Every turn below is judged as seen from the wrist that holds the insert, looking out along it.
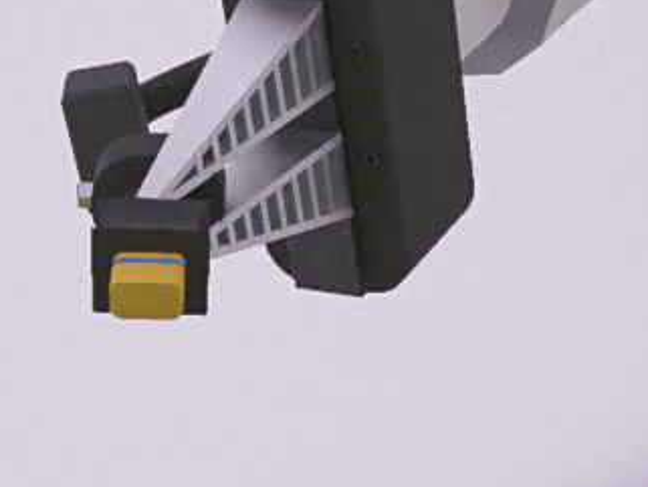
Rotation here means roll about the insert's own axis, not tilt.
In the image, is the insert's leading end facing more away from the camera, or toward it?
toward

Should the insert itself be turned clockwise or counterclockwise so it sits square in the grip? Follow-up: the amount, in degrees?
clockwise, 10°
